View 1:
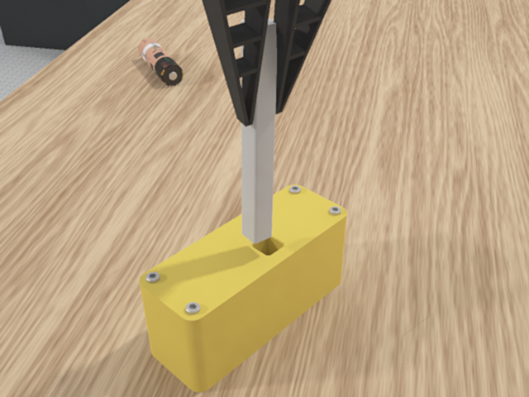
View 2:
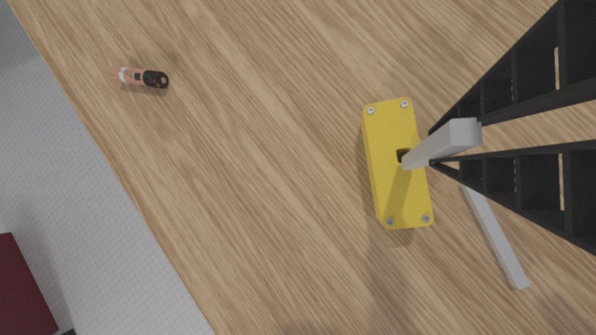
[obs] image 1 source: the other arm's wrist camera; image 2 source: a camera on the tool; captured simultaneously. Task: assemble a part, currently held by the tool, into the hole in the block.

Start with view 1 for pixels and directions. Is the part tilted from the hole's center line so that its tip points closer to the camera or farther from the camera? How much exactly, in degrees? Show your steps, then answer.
If it were straight, the part would be seen about 51° from end-on
It's seen about 54° from end-on
Its back end leans 54 - 51 = 3° farther from the camera, so its tip points closer to the camera
Final answer: 3° closer
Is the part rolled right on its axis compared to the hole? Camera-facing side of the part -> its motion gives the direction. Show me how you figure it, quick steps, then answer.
Across its tip, its midline runs from (247, 238) to (266, 230)
Matched to the hole, that would run from (248, 239) to (264, 229)
So it's rolled about 8° left
Final answer: no
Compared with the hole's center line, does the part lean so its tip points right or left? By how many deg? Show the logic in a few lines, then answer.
Tip at (256, 234)
50 mm back along its center line: (258, 124)
If it were straight, that would be at (254, 127)
The difference has a component of 3.4 px right
At about 2.72 px/mm, that's 3.4 / 2.72 = 1.2 mm
Its back end leans asin(1.2 / 50) = 1° that way, so its tip points left
Final answer: 1° left
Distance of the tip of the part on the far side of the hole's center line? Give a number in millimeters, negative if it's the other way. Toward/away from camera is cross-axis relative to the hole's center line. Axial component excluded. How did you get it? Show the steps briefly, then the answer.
View 1: tip at (256, 234), hole at (268, 244)
View 2: tip at (409, 163), hole at (404, 155)
Let g be the gap along the axis, d the offset away from view 1's camera, and s the offset to the right in view 1
s ≈ -4.7 mm
In view 1 it looks 4.2 mm out along the axis: 0.77 g + 0.64 d + 0.01 s = 4.2
In view 2 it looks 6.2 mm across the axis (down is positive): -0.89 d - 0.46 s = 6.2
Solving: g = 9.3 mm, d = -4.5 mm
Final answer: -4.5
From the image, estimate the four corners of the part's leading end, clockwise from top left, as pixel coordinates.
(240, 233), (259, 225), (273, 235), (254, 244)
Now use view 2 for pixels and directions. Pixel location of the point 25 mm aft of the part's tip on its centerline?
(418, 158)
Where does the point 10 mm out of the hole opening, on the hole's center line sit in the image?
(407, 153)
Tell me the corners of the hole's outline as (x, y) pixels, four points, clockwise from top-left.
(395, 149), (410, 147), (413, 161), (398, 163)
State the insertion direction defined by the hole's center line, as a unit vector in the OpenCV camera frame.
[0.21, 0.05, 0.98]
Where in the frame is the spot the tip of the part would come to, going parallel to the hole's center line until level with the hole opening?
(406, 163)
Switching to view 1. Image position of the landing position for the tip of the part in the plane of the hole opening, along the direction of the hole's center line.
(257, 251)
